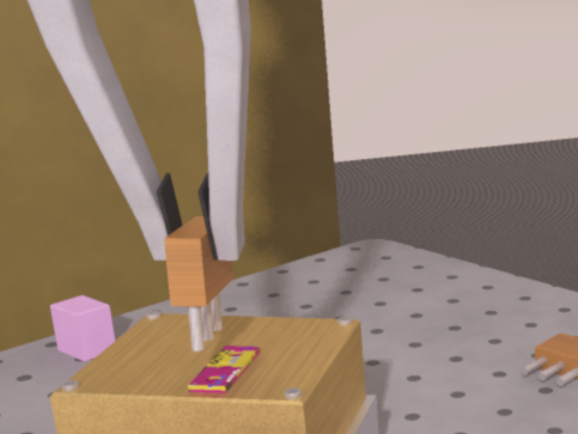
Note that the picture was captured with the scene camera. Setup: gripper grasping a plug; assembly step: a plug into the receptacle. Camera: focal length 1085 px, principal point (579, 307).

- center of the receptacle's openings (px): (225, 365)
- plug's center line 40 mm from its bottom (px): (198, 239)
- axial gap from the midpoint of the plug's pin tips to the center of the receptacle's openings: 11.4 mm
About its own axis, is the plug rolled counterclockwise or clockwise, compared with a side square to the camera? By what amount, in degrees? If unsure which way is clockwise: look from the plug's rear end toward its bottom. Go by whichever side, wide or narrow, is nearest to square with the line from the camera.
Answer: clockwise, 18 degrees
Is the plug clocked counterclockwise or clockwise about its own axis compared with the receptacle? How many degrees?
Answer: counterclockwise, 6 degrees
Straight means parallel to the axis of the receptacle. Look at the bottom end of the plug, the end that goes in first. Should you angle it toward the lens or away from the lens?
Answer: away
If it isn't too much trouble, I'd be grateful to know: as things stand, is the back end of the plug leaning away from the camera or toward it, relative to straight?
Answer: Away
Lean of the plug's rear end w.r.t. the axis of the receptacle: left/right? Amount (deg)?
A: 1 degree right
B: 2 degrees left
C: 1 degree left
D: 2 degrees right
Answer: D
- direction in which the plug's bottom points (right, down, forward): [-0.02, 0.96, 0.30]
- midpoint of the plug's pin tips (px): (207, 338)
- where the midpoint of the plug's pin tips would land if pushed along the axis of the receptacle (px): (211, 365)
